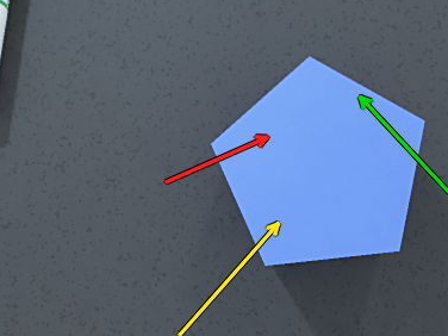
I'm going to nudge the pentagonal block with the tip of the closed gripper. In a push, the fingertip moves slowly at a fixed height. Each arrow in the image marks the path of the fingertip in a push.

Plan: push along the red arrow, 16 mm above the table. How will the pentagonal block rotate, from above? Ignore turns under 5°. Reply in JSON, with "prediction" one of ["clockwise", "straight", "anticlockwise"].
{"prediction": "clockwise"}
